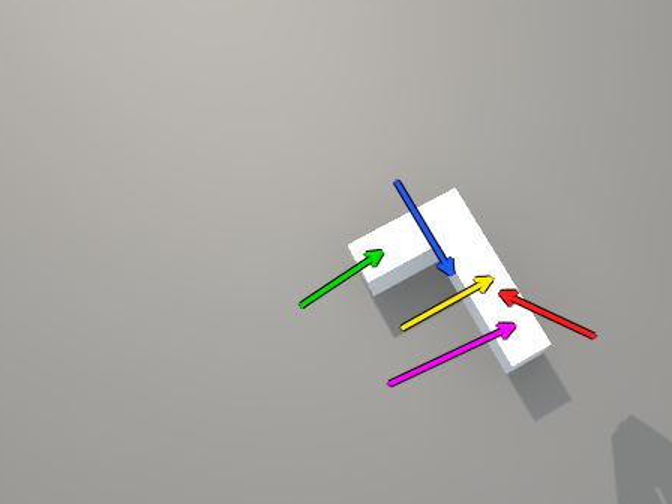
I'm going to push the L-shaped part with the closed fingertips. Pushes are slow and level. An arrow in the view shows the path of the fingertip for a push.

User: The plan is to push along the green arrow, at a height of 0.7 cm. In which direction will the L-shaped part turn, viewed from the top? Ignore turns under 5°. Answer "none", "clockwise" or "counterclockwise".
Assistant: clockwise
